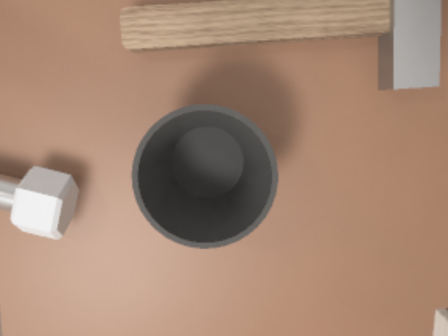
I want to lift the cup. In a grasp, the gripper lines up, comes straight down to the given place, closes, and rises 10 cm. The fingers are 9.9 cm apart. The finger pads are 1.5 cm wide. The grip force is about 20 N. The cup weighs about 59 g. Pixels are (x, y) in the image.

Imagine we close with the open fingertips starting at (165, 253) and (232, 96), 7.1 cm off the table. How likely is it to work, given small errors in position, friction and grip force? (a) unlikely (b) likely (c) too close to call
c
